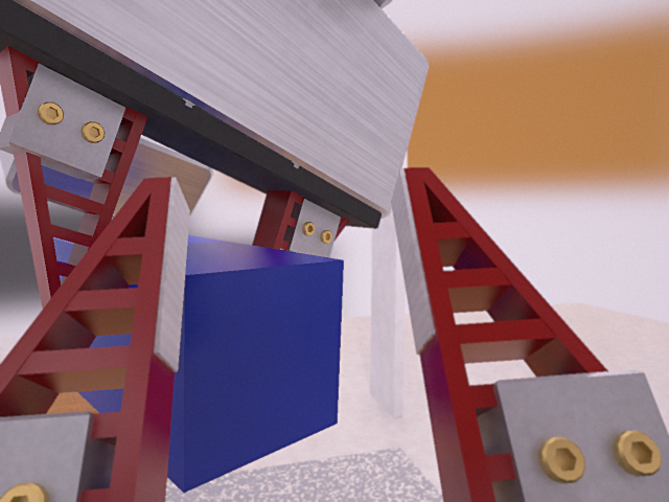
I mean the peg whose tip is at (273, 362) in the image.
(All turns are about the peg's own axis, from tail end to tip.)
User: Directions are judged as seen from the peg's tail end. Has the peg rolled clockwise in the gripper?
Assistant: yes
